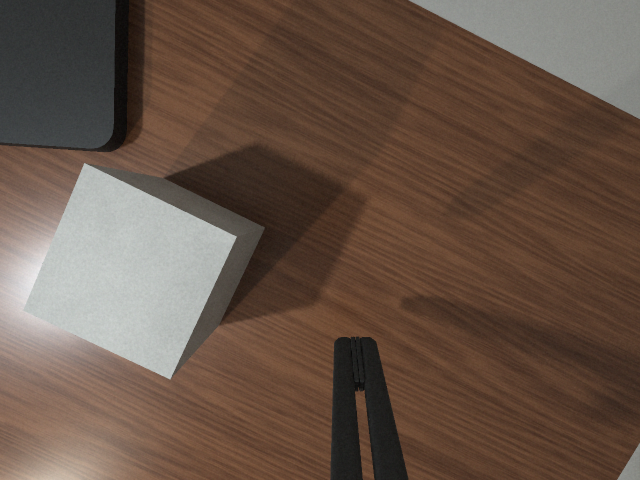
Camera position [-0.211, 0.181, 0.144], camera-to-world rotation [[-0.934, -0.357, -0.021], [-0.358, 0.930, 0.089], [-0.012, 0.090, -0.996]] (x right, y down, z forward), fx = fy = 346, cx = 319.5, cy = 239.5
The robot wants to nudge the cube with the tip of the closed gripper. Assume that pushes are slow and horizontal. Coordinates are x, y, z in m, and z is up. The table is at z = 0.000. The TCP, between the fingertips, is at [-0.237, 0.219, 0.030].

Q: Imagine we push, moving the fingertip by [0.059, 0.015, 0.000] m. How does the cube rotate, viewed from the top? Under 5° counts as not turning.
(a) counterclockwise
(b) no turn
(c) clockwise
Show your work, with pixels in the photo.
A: The push goes from [354, 341] to [177, 320].
In the photo, it goes mostly left.
The center of mass is at [165, 261]. Projected to the push's height, it's at [157, 264].
The push's line passes below the center of mass.
Pushing left, below the center of mass, turns it clockwise.
Answer: c

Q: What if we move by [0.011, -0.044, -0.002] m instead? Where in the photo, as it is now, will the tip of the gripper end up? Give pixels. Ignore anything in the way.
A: [370, 209]

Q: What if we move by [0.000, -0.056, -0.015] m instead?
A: [406, 188]
